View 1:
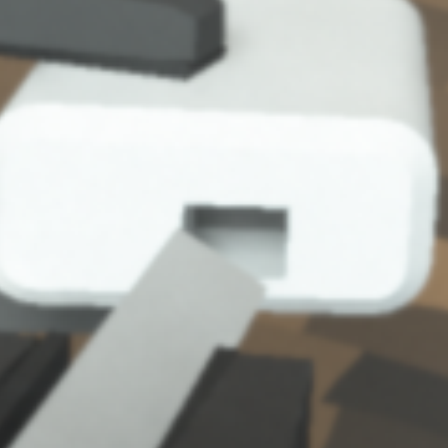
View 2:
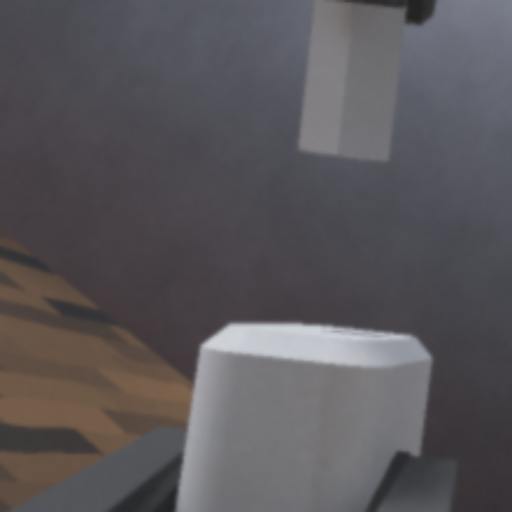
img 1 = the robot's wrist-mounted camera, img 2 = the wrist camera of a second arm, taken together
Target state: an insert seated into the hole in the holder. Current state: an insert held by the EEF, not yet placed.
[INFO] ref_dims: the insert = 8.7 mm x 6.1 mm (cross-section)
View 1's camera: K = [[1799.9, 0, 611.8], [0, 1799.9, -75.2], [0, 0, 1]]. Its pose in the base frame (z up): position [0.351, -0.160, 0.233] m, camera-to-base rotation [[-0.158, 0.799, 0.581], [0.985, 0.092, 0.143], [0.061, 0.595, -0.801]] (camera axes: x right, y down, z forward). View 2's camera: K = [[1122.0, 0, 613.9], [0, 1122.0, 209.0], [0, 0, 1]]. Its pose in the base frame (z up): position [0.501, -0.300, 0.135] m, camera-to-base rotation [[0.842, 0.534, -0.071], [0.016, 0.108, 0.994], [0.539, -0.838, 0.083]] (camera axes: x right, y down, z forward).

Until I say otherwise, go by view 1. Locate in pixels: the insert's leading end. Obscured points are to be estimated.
(202, 285)
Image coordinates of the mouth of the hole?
(234, 242)
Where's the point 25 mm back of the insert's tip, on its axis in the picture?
(109, 430)
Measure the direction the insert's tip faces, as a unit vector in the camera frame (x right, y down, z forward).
[0.02, -0.18, 0.98]
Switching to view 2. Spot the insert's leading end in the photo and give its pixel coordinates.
(344, 156)
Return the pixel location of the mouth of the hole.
(355, 333)
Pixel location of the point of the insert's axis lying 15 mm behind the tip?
(358, 29)
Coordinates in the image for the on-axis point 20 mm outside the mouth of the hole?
(378, 165)
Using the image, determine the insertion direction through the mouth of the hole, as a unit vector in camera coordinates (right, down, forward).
[-0.11, 0.99, -0.11]
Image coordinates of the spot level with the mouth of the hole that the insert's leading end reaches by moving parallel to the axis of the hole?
(319, 329)
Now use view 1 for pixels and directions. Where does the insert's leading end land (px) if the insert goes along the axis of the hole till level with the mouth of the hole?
(224, 199)
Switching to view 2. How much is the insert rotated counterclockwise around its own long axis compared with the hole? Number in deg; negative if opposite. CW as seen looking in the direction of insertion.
-30
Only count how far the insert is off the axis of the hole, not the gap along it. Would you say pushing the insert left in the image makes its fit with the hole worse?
Yes
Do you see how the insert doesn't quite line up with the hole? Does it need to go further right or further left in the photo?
It needs to go further right.
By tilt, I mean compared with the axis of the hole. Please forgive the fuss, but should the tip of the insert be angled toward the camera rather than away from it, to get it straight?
Yes
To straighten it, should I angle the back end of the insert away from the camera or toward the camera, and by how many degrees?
Away from the camera, 8 degrees
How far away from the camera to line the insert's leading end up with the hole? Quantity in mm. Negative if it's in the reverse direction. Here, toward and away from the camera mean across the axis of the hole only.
0
